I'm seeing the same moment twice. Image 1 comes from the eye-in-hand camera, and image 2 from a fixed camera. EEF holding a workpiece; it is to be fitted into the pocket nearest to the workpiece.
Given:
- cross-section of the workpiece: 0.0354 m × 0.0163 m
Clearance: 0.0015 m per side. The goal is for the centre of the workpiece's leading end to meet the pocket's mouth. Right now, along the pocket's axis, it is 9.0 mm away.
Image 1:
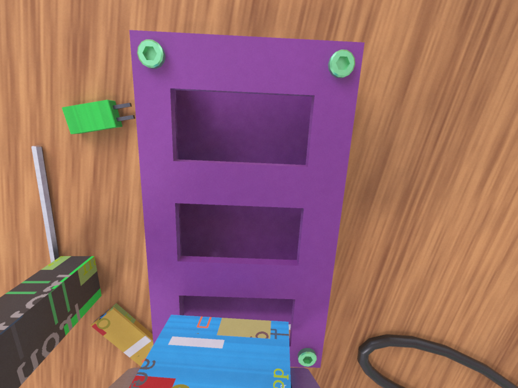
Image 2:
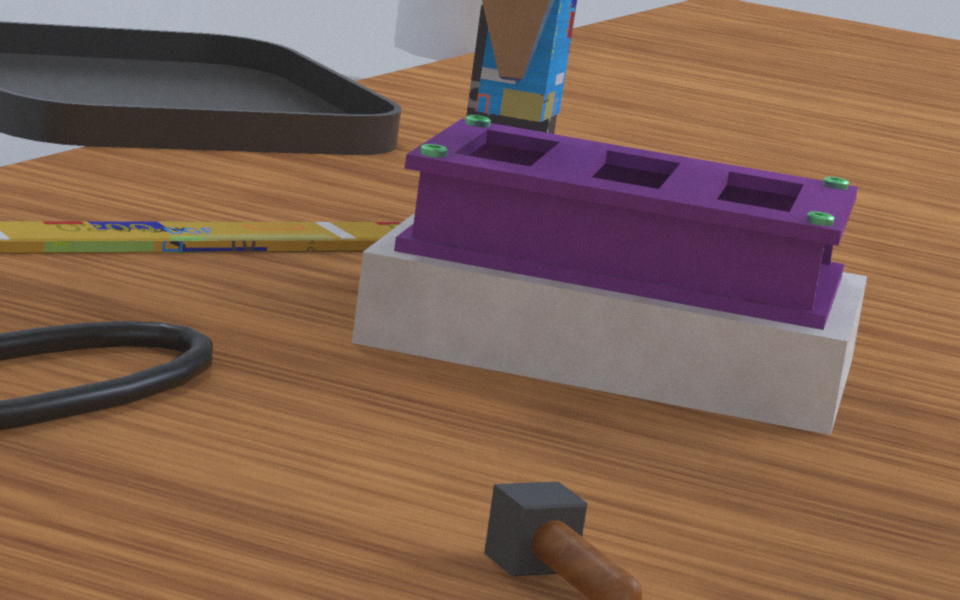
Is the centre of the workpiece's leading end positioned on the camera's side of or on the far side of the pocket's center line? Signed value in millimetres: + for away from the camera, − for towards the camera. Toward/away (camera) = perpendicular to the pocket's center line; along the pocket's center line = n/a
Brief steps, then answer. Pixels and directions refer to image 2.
Image 2: leading end at (518, 112), pocket at (508, 147)
Image 1: leading end at (229, 340), pocket at (236, 321)
Let g be the gap along the axis, d the offset away from image 2's camera, and s the offset to the right in image 2
s ≈ 1.3 mm
In image 2 it looks 9.1 mm out along the axis: 0.98 g + 0.19 d = 9.1
In image 1 it looks -1.6 mm across the axis (right is positive): -0.97 d - 0.24 s = -1.6
Solving: g = 9.0 mm, d = 1.3 mm
Answer: +1.3

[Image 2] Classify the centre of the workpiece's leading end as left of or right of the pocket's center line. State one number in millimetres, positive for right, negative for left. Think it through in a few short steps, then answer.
Leading end at (518, 112), pocket at (508, 147)
Gap along the axis ≈ 9.0 mm
Pushed straight in, it lands at (513, 147)
Its miss has a component of 5.3 px right
Scale that way ≈ 3.96 px/mm
Offset = 5.3 / 3.96 = 1.3 mm
Answer: +1.3

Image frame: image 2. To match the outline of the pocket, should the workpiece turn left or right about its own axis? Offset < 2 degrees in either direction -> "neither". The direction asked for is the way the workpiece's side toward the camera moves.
Left

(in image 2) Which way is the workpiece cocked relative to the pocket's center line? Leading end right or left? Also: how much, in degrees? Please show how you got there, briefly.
Leading end at (518, 112)
10 mm back along its center line: (524, 72)
If it were straight, that would be at (524, 73)
The difference has a component of 0.7 px right
At about 3.98 px/mm, that's 0.7 / 3.98 = 0.2 mm
Its rear end leans asin(0.2 / 10) = 1° that way, so its leading end points left
Answer: Left, 1 degree

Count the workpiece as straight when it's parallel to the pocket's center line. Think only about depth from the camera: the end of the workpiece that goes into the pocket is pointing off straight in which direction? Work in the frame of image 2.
Toward the camera

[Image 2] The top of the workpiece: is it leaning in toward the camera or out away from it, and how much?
Out away from the camera, 5 degrees
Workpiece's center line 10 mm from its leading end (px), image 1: (222, 370)
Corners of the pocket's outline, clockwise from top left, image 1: (178, 295), (295, 299), (290, 346), (180, 343)
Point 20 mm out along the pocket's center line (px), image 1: (231, 377)
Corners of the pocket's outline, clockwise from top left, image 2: (453, 153), (487, 129), (559, 142), (530, 166)
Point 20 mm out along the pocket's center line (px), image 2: (519, 69)
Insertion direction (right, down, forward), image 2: [-0.13, 0.96, 0.25]
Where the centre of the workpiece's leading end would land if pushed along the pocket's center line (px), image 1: (232, 318)
